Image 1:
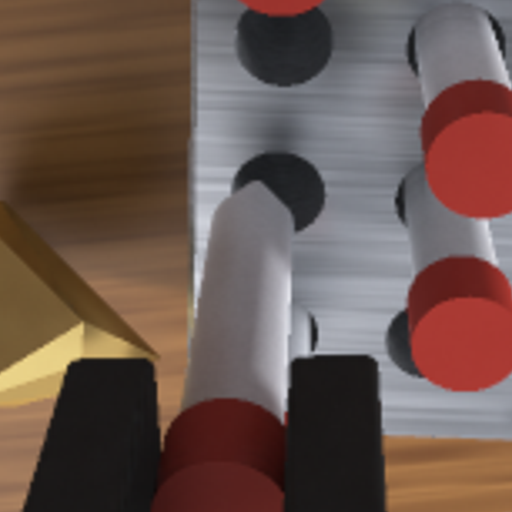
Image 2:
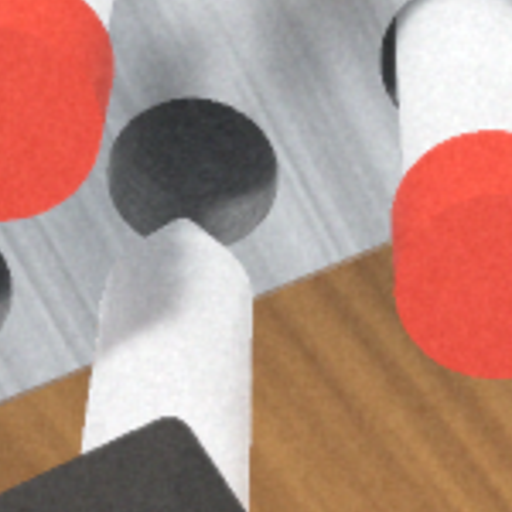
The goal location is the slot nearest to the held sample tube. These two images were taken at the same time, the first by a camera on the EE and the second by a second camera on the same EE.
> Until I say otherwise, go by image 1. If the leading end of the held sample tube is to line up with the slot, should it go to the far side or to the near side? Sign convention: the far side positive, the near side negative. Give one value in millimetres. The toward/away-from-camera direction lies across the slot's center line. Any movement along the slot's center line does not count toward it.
2.3
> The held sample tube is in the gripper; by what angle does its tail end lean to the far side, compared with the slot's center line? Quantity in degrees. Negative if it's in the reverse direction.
1.2
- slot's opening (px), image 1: x=278, y=194
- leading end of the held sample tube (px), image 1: x=256, y=189
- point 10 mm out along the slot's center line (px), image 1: x=275, y=226
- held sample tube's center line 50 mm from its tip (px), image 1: x=233, y=397
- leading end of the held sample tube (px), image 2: x=182, y=234
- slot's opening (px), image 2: x=192, y=175
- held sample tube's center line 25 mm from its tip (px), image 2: x=170, y=389
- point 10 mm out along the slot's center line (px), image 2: x=186, y=231
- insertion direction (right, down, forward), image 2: [0.00, -0.34, 0.94]
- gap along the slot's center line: 3.2 mm
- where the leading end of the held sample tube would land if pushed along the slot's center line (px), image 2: x=184, y=216
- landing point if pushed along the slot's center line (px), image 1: x=257, y=179
